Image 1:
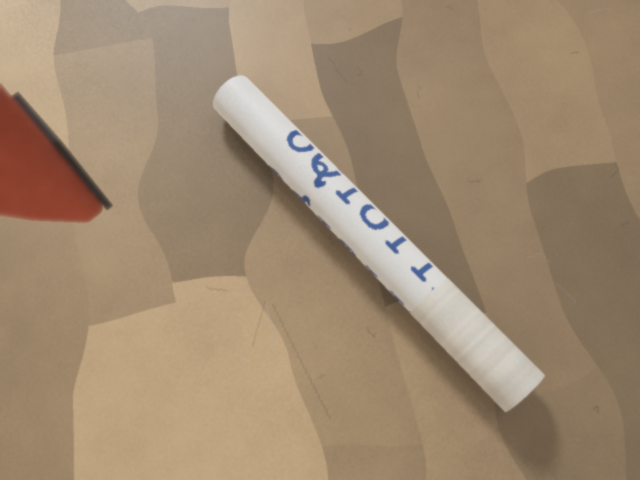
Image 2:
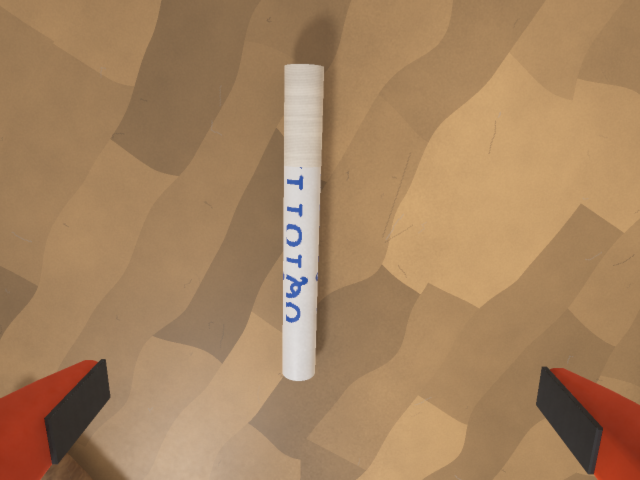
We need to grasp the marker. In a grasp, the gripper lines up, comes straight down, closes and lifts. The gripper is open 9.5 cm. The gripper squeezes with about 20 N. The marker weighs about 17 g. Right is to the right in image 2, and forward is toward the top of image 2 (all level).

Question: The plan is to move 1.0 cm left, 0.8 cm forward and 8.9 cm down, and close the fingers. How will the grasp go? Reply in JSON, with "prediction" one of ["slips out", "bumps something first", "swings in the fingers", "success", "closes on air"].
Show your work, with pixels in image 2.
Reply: Open fingertips: [184, 241] and [414, 244]
Their height above the table: 2.5 cm
Way in: clear.
Between the pads: nothing. They close 0.8 cm short of it.
Answer: {"prediction": "closes on air"}

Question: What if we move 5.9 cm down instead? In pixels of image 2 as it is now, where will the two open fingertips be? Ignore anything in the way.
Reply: [189, 284] and [459, 288]
